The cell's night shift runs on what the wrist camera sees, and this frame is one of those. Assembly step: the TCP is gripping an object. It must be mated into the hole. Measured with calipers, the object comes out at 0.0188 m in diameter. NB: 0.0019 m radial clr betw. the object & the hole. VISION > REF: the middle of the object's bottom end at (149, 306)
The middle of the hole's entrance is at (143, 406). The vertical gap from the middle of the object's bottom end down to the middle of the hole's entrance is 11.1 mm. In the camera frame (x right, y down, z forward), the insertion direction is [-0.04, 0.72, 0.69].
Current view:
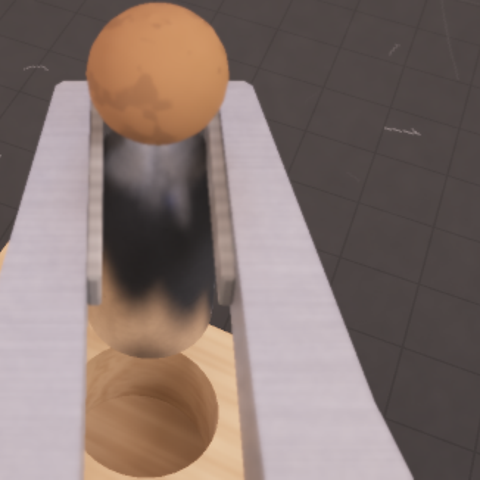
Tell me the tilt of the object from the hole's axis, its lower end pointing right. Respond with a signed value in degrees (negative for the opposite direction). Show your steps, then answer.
Lower end at (149, 306)
50 mm back along its center line: (158, 53)
If it were straight, that would be at (177, 53)
The difference has a component of 18.7 px left
At about 8.59 px/mm, that's 18.7 / 8.59 = 2.2 mm
Its top leans asin(2.2 / 50) = 3° that way, so its lower end points right
=> 3
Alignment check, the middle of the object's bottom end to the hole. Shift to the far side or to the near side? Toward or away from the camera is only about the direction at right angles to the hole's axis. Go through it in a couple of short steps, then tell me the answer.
Lower end at (149, 306), hole at (143, 406)
Gap along the axis ≈ 11.1 mm
Pushed straight in, it lands at (144, 348)
Its miss has a component of 58.3 px to the far side
Scale that way ≈ 5.71 px/mm
Offset = 58.3 / 5.71 = 10.2 mm
=> near side
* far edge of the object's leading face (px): (154, 259)
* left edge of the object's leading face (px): (90, 300)
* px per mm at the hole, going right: 6.7
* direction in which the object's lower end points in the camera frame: [0.00, 0.72, 0.69]
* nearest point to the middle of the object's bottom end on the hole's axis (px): (148, 365)
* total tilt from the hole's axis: 3°
